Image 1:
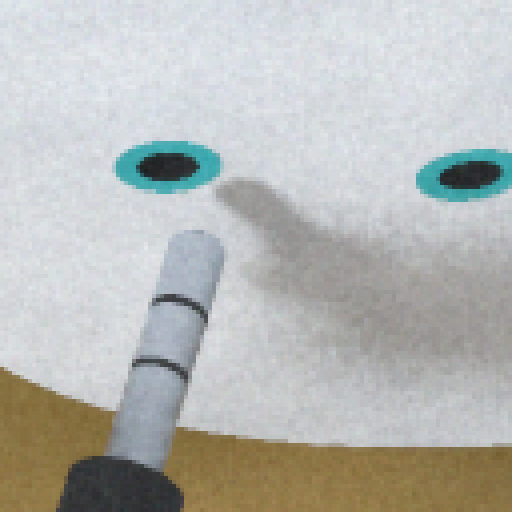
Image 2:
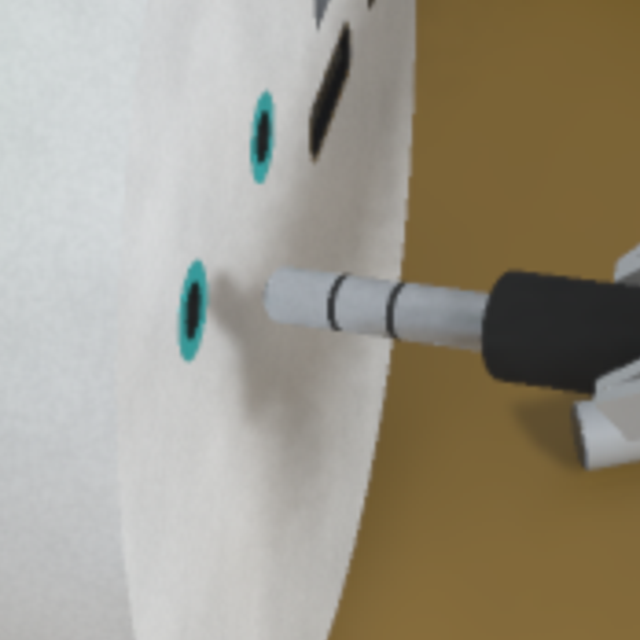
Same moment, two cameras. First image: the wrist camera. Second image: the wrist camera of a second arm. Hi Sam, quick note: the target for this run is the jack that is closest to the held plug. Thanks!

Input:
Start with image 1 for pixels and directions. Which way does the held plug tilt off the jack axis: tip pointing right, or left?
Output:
Right
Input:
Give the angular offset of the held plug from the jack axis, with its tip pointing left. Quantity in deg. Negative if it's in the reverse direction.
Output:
-14.3
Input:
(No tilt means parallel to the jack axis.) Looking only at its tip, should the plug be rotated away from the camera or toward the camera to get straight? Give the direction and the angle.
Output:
Toward the camera, 11.4°
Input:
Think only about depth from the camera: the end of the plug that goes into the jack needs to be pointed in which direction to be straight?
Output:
Toward the camera
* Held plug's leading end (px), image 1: [199, 242]
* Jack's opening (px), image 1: [167, 167]
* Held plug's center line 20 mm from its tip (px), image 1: [151, 403]
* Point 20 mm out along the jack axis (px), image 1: [167, 345]
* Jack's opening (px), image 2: [192, 310]
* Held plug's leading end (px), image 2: [273, 293]
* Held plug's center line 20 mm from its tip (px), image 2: [427, 314]
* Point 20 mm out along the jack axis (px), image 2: [365, 323]
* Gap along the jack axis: 8.6 mm
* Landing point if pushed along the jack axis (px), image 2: [200, 288]
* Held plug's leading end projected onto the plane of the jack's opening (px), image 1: [199, 165]
